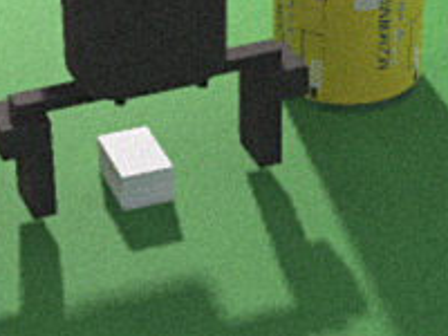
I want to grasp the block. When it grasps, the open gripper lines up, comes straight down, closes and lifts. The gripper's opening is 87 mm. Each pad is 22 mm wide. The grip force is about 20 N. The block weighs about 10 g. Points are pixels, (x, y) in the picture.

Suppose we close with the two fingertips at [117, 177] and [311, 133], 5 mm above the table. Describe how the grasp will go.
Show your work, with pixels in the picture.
Way in: a finger hits the block at [113, 155].
Answer: A finger hits the block on the way in.
